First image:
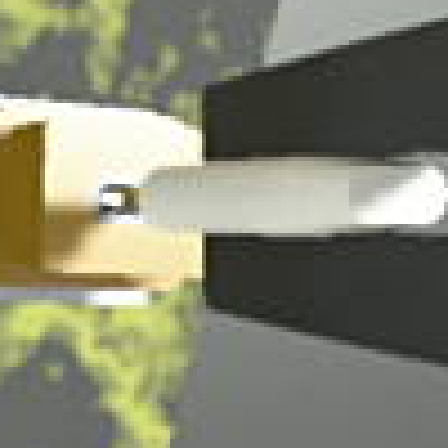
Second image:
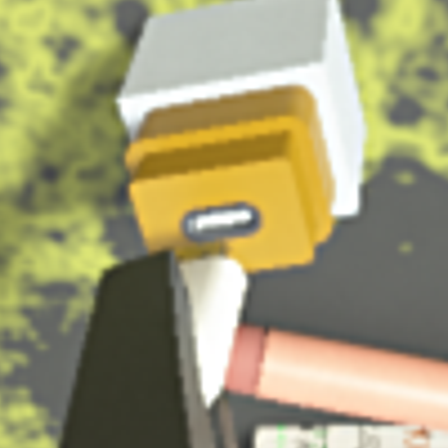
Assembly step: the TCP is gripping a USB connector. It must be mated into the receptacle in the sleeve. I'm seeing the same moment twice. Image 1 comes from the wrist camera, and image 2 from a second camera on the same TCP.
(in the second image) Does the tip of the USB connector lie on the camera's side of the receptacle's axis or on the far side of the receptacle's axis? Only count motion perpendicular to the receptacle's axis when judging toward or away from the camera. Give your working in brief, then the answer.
The second image: leading end at [199, 252], receptacle at [221, 222]
The first image: leading end at [154, 198], receptacle at [134, 199]
Let g be the gap along the axis, d the offset away from the second image's camera, and s the offset to the right in the second image
s ≈ -1.7 mm
In the second image it looks 4.3 mm out along the axis: 0.52 g + 0.85 d + 0.01 s = 4.3
In the first image it looks 2.0 mm out along the axis: 0.55 g - 0.43 d + 0.71 s = 2.0
Solving: g = 6.6 mm, d = 1.0 mm
Answer: far side
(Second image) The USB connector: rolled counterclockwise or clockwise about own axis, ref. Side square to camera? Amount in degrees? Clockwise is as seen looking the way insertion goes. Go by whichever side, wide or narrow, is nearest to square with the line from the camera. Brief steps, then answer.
Across its leading end, its midline runs from [168, 258] to [230, 245]
Square to the camera, that would run from [167, 242] to [230, 261]
So it's rolled about 32° counterclockwise
Answer: counterclockwise, 32°
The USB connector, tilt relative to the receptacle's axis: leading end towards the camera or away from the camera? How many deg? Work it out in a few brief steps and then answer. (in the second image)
If it were straight, the USB connector would be seen about 33° from end-on
It's seen about 33° from end-on
Its back end leans 33 - 33 = 0°
Answer: 0°
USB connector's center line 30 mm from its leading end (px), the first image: [367, 194]
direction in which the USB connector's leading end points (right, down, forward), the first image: [-0.42, -0.01, 0.91]
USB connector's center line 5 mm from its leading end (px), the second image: [192, 273]
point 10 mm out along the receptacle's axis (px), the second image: [210, 263]
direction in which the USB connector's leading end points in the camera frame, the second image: [0.17, -0.51, 0.85]
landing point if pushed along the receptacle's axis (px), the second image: [206, 225]
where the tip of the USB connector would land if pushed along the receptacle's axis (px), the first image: [117, 199]
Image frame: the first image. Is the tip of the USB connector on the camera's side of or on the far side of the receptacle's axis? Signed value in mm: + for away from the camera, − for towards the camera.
-2.0
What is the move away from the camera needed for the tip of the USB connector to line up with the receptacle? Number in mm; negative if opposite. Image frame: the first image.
2.0
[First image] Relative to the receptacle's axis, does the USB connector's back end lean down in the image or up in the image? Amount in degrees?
0°
